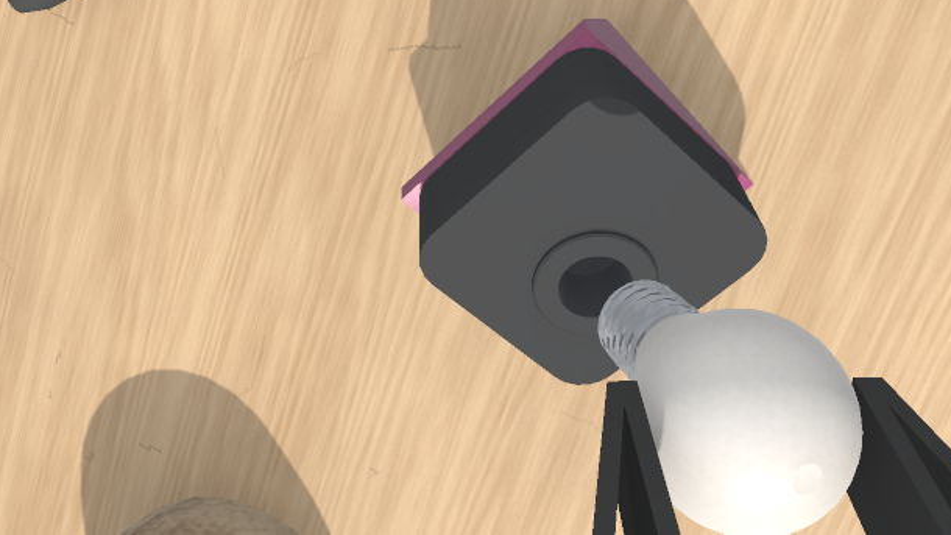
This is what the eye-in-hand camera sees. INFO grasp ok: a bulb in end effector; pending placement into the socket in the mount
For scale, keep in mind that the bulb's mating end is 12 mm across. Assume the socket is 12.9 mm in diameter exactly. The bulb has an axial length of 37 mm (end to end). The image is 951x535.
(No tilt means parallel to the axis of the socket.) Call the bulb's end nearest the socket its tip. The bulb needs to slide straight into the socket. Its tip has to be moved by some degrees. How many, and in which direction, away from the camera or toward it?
11.6 degrees, toward the camera.
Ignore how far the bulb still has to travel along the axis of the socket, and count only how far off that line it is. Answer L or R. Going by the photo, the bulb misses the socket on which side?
R
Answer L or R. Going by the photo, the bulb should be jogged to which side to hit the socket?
L
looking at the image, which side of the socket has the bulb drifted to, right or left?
right
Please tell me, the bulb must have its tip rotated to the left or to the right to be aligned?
To the right.
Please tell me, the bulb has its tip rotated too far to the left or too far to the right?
Too far to the left.
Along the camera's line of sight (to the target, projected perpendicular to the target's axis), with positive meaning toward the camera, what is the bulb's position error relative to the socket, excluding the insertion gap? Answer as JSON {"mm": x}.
{"mm": 20}
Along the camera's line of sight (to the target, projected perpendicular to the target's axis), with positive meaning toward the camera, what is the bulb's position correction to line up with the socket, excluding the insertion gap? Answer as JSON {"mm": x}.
{"mm": -20}
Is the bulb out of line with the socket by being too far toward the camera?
Yes
